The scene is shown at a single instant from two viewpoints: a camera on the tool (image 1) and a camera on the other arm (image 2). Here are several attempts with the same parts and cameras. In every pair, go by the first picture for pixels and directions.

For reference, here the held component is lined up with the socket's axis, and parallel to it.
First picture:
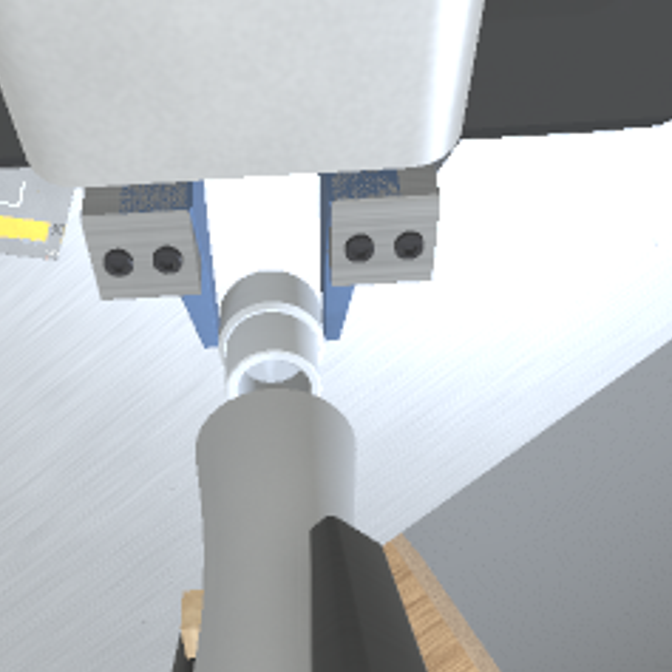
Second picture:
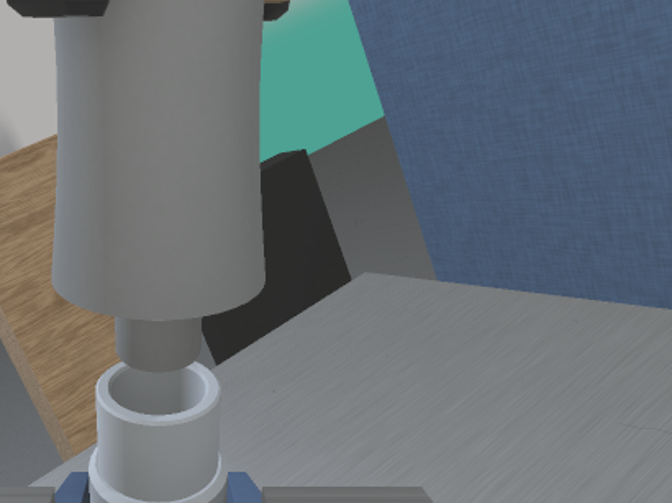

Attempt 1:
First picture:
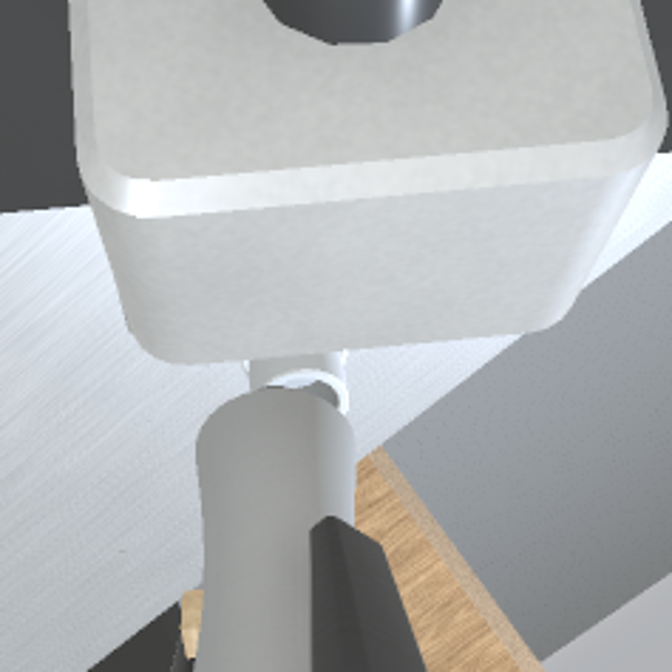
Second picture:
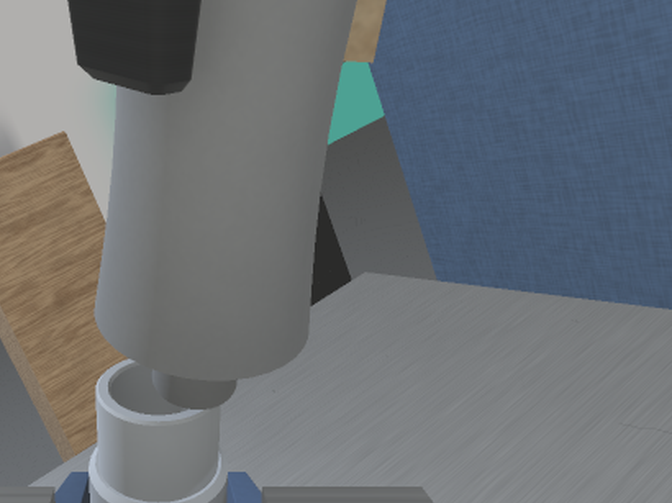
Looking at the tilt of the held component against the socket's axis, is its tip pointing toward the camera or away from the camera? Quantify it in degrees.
7° away
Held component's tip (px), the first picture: x=274, y=410
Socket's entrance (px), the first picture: x=300, y=406
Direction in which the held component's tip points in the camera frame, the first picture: [-0.03, -0.73, 0.68]
